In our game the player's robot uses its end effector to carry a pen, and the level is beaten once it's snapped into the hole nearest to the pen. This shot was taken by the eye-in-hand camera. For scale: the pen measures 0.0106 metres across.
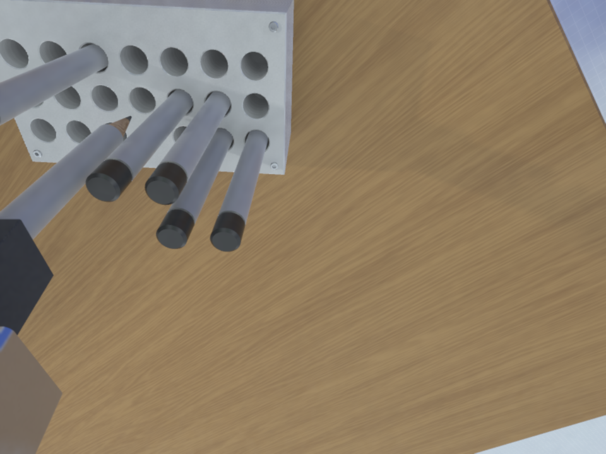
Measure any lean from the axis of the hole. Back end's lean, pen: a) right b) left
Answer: a

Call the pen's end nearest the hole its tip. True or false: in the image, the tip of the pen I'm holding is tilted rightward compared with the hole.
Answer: False

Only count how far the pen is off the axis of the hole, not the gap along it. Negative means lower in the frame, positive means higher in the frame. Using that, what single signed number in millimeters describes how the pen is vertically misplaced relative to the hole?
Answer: -2 mm

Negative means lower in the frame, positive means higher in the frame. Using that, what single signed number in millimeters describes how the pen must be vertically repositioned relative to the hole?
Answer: +2 mm
